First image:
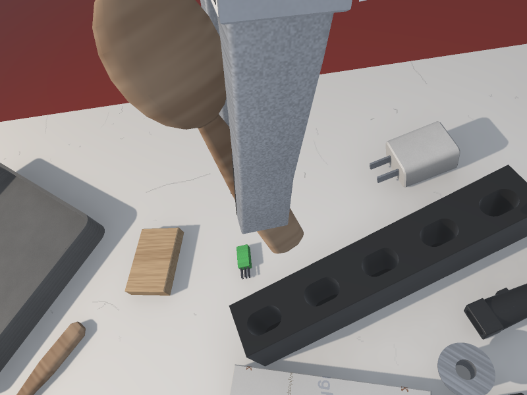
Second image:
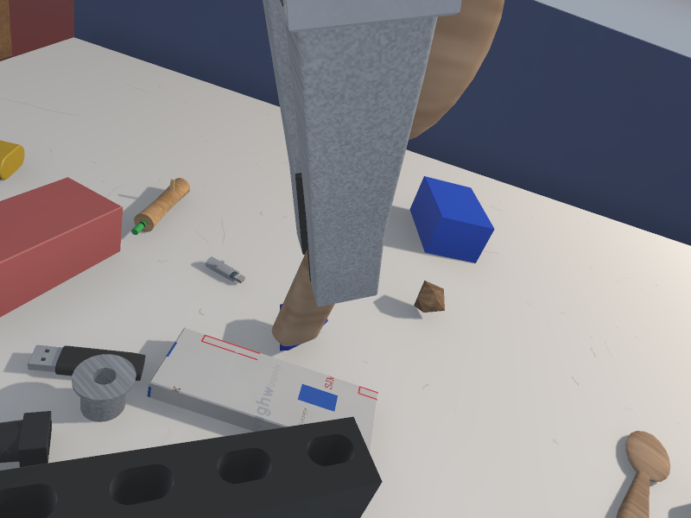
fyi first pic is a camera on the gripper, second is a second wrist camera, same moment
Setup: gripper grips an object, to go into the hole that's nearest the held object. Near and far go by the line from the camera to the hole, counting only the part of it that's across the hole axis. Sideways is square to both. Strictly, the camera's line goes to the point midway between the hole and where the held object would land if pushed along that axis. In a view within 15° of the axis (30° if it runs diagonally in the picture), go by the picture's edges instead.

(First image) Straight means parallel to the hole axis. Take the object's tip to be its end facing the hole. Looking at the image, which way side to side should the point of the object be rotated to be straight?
Left

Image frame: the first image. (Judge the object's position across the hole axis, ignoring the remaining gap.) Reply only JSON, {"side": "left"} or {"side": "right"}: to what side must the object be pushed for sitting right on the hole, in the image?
{"side": "right"}

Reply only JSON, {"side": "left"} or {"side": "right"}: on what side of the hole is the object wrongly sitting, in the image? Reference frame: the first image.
{"side": "left"}

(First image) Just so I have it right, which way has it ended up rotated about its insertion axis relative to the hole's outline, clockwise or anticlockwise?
Anticlockwise

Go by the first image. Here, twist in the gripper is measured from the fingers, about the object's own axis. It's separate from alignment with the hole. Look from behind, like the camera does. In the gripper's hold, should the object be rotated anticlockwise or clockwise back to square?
It should be rotated clockwise by 11.2 degrees.

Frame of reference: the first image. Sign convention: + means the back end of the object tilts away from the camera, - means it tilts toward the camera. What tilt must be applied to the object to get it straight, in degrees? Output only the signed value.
-7.1
